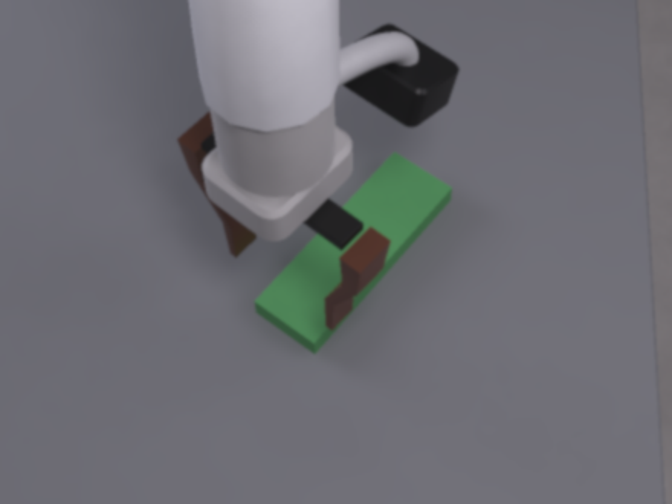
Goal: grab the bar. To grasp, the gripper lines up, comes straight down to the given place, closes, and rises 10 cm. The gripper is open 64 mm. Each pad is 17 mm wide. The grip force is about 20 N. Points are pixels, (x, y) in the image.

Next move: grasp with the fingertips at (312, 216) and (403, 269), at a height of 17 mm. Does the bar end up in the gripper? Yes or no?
No
